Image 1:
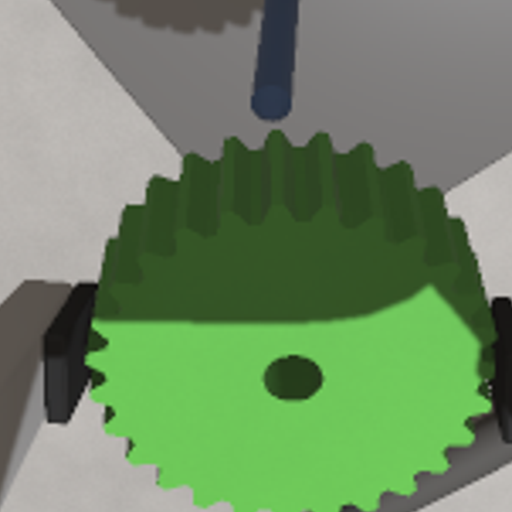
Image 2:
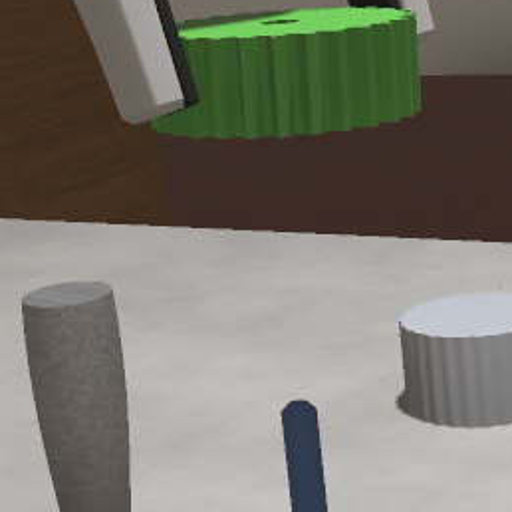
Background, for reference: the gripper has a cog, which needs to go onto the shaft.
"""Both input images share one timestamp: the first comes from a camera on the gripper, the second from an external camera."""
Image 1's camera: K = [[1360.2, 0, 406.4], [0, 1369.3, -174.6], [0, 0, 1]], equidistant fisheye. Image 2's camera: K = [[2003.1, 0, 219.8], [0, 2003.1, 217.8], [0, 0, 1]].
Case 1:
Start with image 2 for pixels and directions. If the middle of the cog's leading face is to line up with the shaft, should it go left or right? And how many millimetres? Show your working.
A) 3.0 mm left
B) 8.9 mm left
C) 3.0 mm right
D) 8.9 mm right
Leading end at [286, 116], shaft at [298, 402]
Gap along the axis ≈ 47.0 mm
Pushed straight on, it lands at [315, 395]
Its miss has a component of 18.4 px right
Scale that way ≈ 6.08 px/mm
Offset = 18.4 / 6.08 = 3.0 mm
So: A
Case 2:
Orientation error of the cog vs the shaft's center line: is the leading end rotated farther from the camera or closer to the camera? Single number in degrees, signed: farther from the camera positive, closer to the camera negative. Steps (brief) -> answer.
If it were straight, the cog would be seen about 80° from end-on
It's seen about 82° from end-on
Its tail end leans 82 - 80 = 2° farther from the camera, so its leading end points closer to the camera
So: -2
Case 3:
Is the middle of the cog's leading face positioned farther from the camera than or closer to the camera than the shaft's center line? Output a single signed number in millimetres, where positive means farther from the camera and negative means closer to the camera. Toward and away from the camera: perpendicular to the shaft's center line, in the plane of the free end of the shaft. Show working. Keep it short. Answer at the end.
Image 2: leading end at [286, 116], shaft at [298, 402]
Image 1: leading end at [289, 296], shaft at [270, 108]
Let g be the gap along the axis, d the offset away from image 2's camera, and s the offset to the right in image 2
s ≈ 3.0 mm
In image 2 it looks 45.6 mm out along the axis: 0.95 g + 0.31 d = 45.6
In image 1 it looks 21.2 mm out along the axis: 0.46 g - 0.72 d + 0.51 s = 21.2
Solving: g = 47.1 mm, d = 2.8 mm
So: +2.8
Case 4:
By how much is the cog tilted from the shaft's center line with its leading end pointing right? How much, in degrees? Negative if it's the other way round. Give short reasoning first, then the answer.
Leading end at [286, 116]
10 mm back along its center line: [281, 54]
If it were straight, that would be at [279, 55]
The difference has a component of 2.4 px right
At about 6.29 px/mm, that's 2.4 / 6.29 = 0.4 mm
Its tail end leans asin(0.4 / 10) = 2° that way, so its leading end points left
So: -2
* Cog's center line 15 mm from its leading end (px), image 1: [293, 377]
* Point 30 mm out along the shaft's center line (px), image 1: [260, 218]
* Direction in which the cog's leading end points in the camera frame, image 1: [-0.10, -0.27, 0.96]
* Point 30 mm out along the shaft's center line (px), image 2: [278, 225]
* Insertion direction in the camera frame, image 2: [0.11, 0.97, 0.22]
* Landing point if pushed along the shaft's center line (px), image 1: [300, 107]
